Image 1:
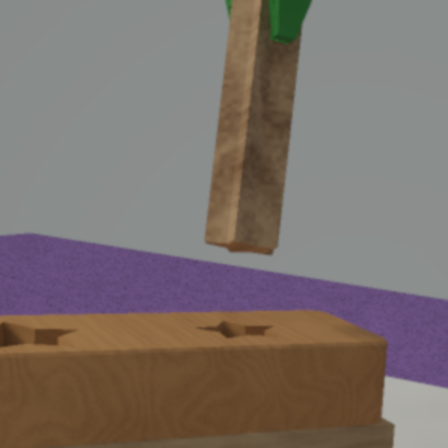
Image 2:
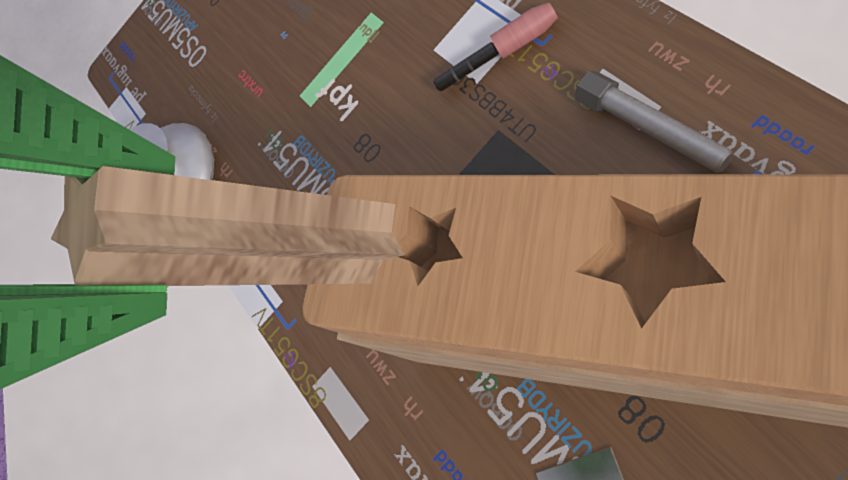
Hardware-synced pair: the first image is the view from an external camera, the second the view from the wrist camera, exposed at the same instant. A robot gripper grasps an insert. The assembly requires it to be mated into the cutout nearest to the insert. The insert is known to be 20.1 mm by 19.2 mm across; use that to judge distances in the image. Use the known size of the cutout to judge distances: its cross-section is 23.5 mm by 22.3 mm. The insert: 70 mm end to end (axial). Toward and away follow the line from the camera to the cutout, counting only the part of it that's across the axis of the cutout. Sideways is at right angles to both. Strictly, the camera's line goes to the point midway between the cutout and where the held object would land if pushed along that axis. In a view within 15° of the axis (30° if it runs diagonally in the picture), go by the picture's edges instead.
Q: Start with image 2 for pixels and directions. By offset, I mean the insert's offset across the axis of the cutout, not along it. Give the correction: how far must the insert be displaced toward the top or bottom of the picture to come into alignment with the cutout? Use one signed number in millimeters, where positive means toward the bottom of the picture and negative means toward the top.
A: -6.1 mm
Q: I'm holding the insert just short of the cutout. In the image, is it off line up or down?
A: down
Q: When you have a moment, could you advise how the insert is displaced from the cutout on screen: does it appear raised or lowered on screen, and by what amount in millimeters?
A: Lowered, 6.1 mm
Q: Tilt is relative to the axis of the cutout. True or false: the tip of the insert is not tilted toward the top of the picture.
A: False
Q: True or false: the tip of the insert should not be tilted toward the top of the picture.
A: True
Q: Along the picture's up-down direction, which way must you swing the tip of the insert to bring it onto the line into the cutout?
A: Downward
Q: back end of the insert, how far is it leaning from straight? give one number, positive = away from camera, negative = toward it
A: +3.0°
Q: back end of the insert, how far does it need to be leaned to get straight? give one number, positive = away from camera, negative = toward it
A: -3.0°
